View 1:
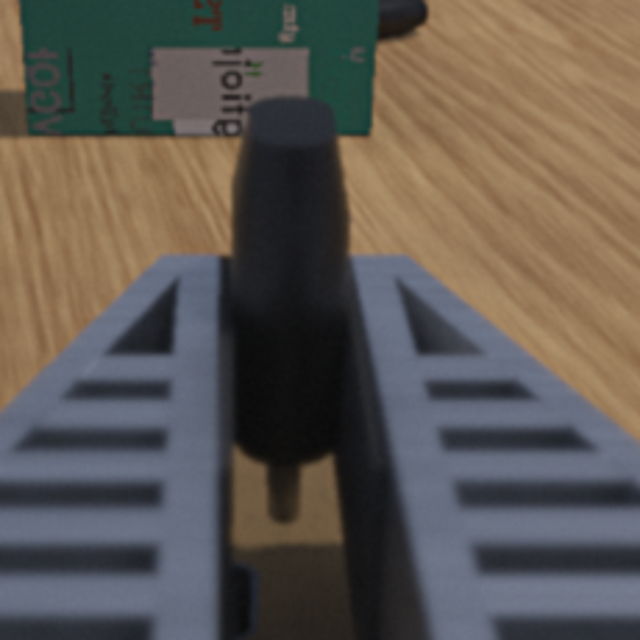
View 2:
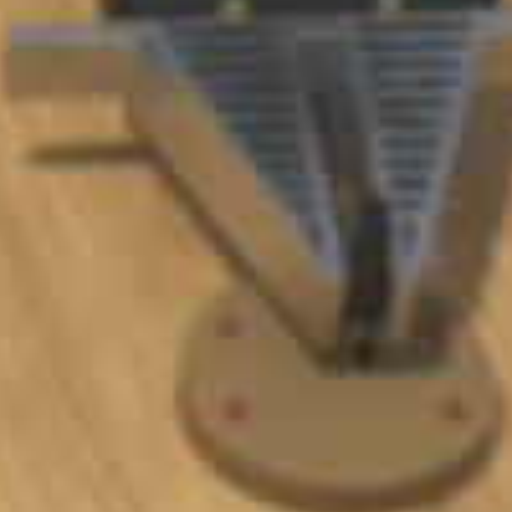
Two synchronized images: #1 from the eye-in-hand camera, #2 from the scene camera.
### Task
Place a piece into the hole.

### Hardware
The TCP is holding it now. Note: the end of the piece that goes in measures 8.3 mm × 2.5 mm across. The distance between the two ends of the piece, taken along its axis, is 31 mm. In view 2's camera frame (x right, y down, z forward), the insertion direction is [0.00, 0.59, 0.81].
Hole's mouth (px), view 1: [234, 600]
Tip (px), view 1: [282, 494]
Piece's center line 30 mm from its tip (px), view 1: [291, 139]
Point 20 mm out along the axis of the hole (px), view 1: [235, 389]
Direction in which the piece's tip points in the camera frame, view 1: [0.00, 0.88, 0.47]
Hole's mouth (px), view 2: [362, 350]
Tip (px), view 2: [352, 329]
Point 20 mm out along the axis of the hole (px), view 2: [377, 278]
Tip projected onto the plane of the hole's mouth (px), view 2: [346, 360]
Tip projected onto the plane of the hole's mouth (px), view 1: [280, 580]

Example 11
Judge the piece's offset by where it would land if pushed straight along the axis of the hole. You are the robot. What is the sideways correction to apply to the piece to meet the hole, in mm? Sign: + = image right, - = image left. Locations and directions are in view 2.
+2.9 mm

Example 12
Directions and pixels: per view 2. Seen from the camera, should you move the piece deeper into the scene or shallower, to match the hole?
Deeper
